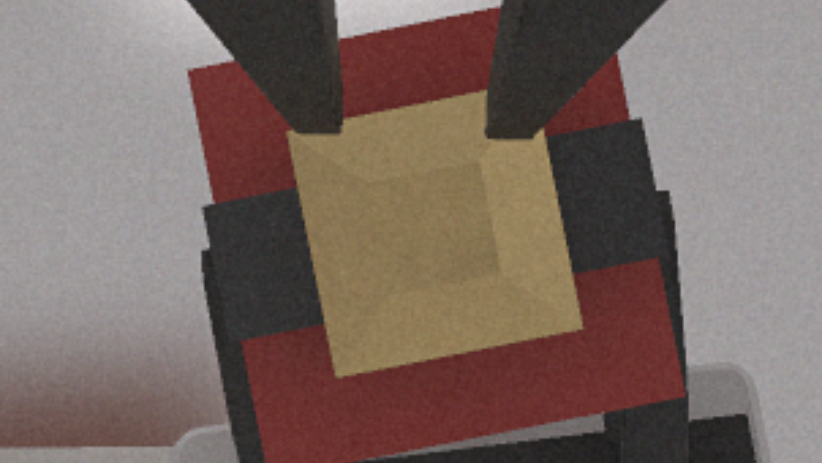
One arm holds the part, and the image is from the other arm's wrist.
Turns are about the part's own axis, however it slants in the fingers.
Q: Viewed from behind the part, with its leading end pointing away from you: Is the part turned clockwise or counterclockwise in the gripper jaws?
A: clockwise
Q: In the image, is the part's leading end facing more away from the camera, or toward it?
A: toward
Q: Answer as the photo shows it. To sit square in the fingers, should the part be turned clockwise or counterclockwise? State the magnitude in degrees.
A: 4° clockwise
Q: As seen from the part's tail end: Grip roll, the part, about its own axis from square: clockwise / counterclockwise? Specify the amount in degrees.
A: 4° clockwise
